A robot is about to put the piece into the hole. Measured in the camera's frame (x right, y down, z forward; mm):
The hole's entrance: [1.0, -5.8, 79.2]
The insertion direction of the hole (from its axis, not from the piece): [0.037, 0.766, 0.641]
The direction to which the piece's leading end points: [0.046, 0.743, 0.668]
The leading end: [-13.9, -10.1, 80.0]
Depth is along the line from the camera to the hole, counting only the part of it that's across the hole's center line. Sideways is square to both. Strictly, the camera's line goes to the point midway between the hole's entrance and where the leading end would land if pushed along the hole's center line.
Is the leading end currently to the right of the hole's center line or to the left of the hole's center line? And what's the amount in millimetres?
left, 14 mm

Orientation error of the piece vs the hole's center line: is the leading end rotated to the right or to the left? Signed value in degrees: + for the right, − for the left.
1

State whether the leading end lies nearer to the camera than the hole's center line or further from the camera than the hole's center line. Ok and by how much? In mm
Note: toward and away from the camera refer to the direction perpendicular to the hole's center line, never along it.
further, 5 mm

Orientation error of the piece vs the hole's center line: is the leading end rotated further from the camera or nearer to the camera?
further
